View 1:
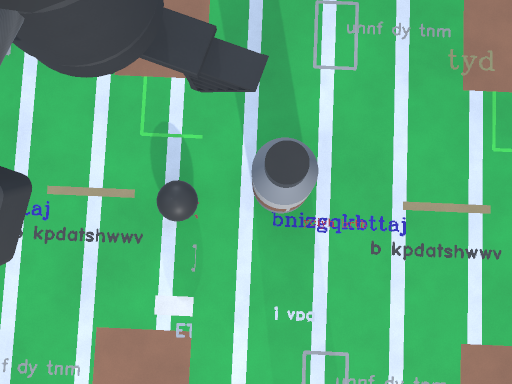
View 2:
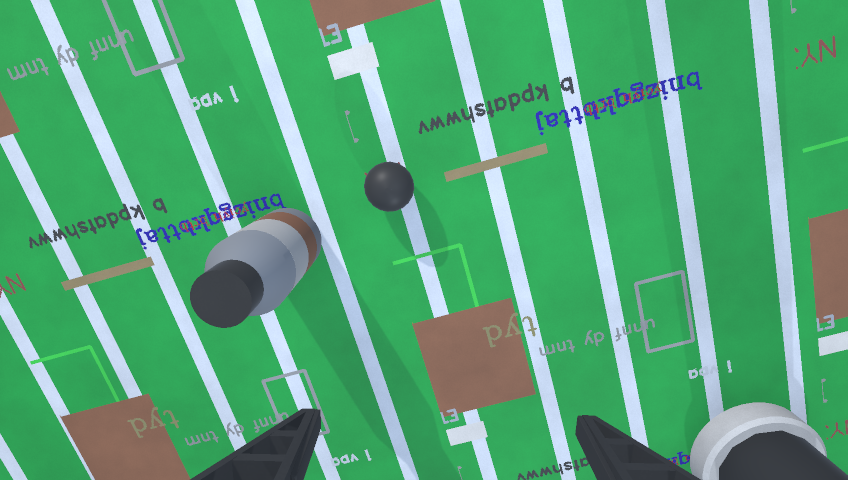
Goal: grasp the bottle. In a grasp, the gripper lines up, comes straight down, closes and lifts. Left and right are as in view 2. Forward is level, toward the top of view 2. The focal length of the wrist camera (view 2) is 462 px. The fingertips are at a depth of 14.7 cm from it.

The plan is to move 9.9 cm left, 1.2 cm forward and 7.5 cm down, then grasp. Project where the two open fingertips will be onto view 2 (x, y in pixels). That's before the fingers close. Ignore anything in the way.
(144, 296) and (317, 300)

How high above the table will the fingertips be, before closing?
10.1 cm

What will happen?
It's held firmly, and lifts cleanly.
